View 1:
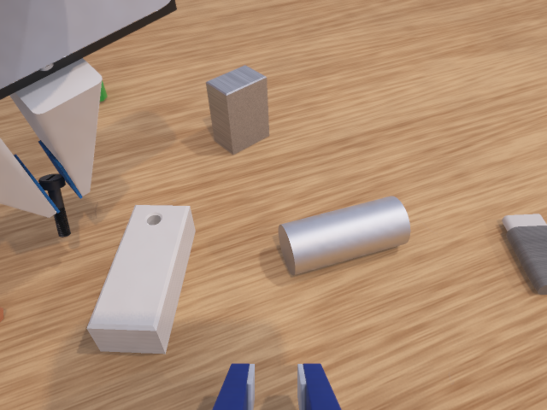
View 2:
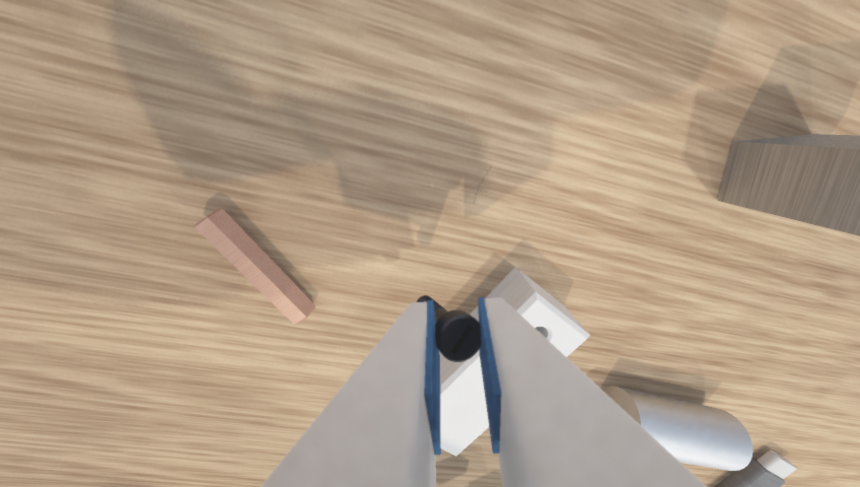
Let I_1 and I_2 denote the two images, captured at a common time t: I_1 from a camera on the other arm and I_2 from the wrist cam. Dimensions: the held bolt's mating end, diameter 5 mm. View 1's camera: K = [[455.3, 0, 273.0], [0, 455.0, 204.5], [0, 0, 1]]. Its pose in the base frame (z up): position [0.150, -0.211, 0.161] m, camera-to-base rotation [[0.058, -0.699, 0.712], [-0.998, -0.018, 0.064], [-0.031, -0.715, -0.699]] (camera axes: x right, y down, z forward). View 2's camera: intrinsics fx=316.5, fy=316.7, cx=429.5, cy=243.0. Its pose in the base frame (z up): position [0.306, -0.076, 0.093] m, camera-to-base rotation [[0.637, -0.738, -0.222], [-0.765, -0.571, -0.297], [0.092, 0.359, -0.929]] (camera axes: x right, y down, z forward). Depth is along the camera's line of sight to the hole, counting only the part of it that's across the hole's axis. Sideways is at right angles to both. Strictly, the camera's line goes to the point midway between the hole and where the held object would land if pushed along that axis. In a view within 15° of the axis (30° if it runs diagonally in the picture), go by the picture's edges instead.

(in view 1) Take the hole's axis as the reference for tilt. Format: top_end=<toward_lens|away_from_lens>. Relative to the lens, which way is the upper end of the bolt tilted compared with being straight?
top_end=away_from_lens
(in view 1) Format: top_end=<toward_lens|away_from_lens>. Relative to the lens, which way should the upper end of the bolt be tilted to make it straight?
top_end=toward_lens
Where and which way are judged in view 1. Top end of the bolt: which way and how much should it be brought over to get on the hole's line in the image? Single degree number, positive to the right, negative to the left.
-10°
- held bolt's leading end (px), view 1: [64, 234]
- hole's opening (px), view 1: [153, 218]
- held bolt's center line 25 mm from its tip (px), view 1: [51, 180]
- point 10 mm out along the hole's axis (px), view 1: [148, 202]
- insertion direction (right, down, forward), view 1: [0.03, 0.71, 0.70]
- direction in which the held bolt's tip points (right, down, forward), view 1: [0.02, 0.91, 0.41]
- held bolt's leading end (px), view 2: [424, 303]
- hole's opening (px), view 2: [539, 336]
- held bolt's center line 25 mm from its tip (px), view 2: [459, 337]
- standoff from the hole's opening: 1 mm
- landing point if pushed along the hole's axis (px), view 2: [424, 302]
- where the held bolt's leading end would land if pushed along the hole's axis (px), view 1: [65, 236]
